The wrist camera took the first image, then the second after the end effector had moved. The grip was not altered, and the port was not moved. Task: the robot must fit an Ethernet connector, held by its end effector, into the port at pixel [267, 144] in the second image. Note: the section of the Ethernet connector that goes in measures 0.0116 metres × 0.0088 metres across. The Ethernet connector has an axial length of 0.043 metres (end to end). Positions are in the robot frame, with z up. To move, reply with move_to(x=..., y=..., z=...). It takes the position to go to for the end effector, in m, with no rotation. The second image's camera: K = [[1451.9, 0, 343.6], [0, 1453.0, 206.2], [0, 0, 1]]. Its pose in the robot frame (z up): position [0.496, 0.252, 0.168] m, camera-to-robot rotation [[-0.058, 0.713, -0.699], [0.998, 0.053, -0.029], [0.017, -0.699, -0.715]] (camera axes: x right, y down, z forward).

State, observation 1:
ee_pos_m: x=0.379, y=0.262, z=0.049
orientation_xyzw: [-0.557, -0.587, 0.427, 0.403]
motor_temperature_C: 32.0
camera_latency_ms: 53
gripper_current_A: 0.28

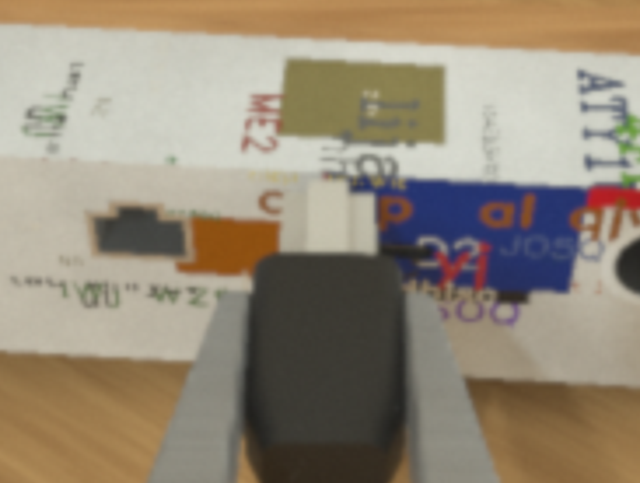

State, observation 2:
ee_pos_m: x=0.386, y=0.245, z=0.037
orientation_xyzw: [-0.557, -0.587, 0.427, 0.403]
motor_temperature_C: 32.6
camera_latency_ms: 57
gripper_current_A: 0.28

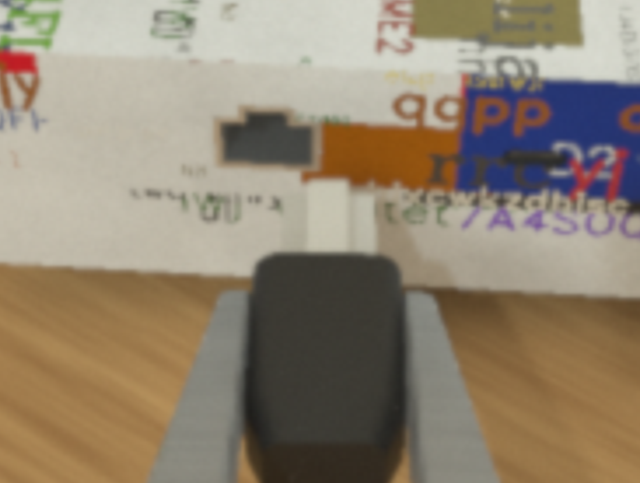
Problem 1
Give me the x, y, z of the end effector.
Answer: x=0.386, y=0.245, z=0.037
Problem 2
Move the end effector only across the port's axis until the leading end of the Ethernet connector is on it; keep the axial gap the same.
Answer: move_to(x=0.386, y=0.236, z=0.039)
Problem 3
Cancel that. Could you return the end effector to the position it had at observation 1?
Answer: move_to(x=0.379, y=0.262, z=0.049)
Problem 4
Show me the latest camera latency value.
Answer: 57 ms
